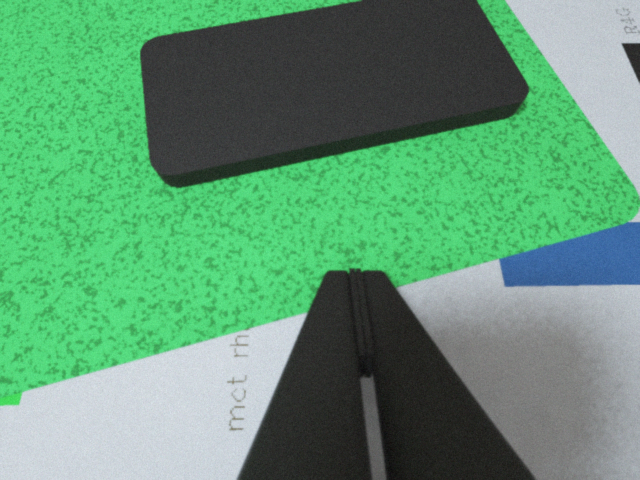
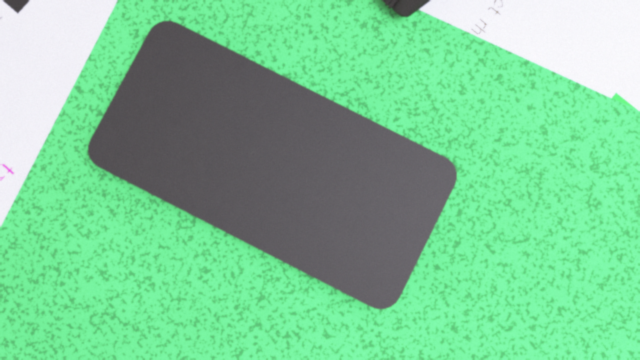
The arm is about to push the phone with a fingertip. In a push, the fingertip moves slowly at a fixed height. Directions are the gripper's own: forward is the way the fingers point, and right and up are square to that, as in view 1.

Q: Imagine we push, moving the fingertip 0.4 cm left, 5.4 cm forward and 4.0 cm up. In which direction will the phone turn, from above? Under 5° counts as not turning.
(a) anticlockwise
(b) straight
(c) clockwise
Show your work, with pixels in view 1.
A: The push goes from (354, 279) to (336, 103).
In view 1, it goes mostly up.
The center of mass is at (329, 76).
The push's line passes through the center of mass.
Pushing up, through the center of mass, slides it with almost no turn.
Answer: b

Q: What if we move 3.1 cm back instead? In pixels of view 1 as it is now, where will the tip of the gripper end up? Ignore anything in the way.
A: (364, 361)

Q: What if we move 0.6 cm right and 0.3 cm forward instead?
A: (372, 272)

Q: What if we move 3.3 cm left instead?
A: (245, 279)

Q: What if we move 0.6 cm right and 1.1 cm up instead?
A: (376, 249)
